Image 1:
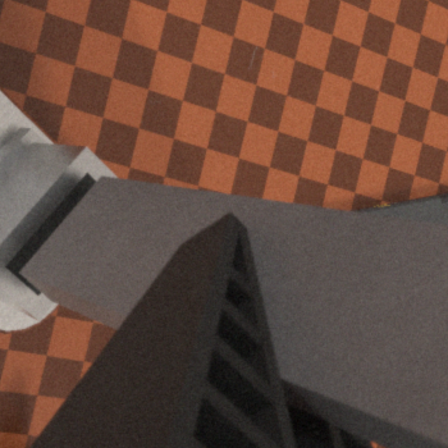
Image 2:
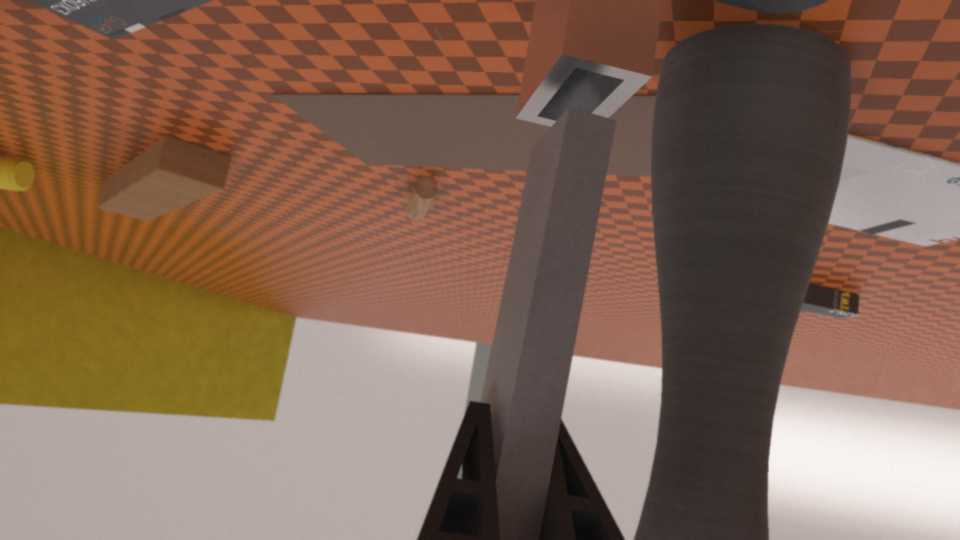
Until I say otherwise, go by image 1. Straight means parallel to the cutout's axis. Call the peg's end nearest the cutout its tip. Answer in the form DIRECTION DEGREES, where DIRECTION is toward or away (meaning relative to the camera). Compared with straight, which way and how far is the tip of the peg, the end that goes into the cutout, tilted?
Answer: toward 2.4

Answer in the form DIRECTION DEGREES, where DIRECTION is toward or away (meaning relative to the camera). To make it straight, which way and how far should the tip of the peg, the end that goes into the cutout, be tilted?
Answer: away 2.4
